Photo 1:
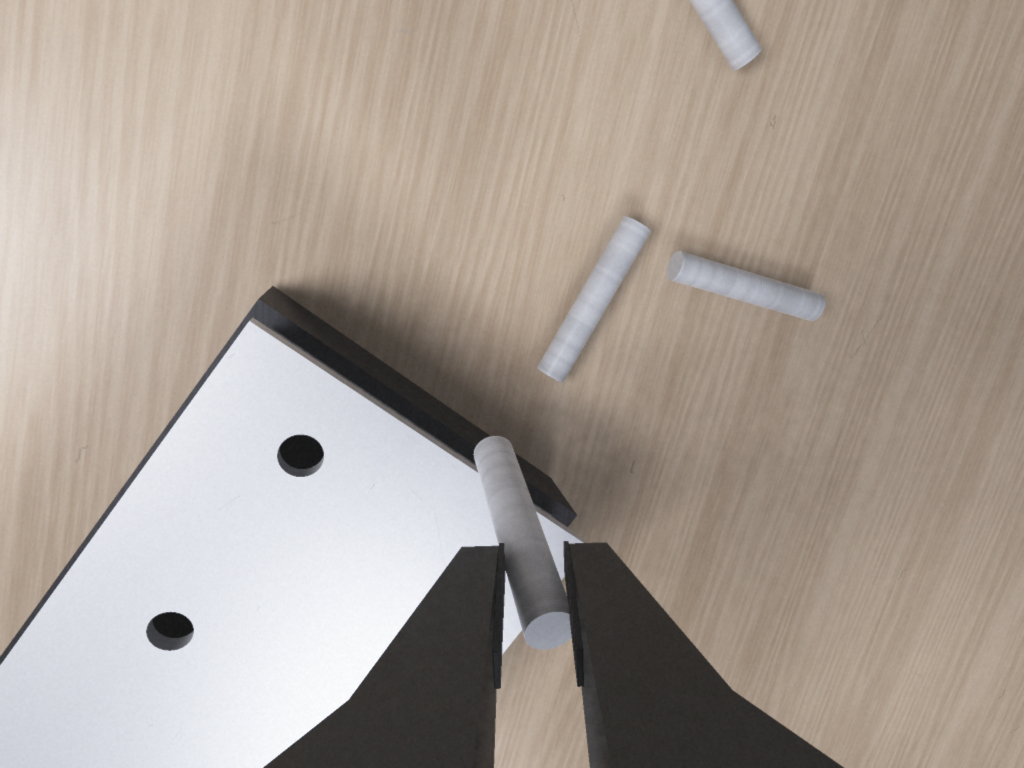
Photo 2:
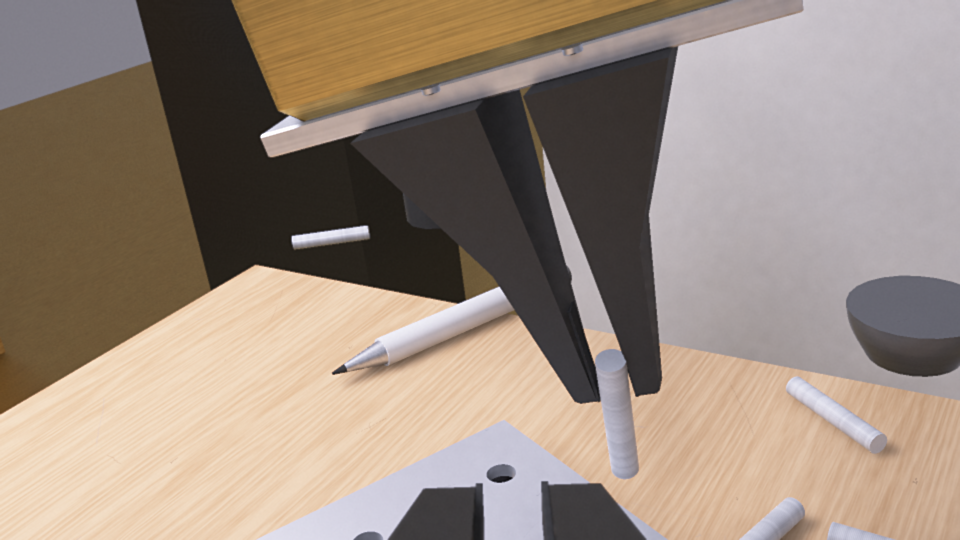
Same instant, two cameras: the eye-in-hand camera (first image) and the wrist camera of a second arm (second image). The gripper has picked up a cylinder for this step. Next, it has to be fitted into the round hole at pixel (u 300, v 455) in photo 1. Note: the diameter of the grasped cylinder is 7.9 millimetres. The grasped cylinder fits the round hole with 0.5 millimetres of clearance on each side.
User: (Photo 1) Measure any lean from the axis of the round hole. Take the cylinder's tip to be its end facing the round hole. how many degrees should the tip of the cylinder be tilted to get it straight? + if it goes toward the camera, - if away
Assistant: -16°

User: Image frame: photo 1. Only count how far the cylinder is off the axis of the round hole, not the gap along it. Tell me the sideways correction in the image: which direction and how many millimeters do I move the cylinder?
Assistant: Left, 37 mm

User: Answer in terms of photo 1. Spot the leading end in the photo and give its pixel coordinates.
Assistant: x=493, y=452

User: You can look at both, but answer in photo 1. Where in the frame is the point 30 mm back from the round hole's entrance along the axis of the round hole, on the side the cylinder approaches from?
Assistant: x=285, y=521

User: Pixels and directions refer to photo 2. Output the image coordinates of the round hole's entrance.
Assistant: x=501, y=473

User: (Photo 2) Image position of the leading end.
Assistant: x=625, y=467

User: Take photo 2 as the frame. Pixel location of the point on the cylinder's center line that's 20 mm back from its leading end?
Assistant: x=619, y=422

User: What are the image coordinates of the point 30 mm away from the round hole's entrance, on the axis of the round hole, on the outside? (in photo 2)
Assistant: x=490, y=388

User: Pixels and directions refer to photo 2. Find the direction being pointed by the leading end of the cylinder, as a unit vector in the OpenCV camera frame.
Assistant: [0.18, 0.74, 0.64]

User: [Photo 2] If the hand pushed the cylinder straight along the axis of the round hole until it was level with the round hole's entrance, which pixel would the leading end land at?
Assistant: x=626, y=486

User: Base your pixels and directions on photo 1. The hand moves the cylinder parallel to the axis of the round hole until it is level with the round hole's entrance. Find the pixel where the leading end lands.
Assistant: x=487, y=441

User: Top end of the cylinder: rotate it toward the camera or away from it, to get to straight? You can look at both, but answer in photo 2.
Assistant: Away

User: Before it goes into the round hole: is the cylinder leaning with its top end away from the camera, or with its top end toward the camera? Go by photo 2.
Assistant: toward
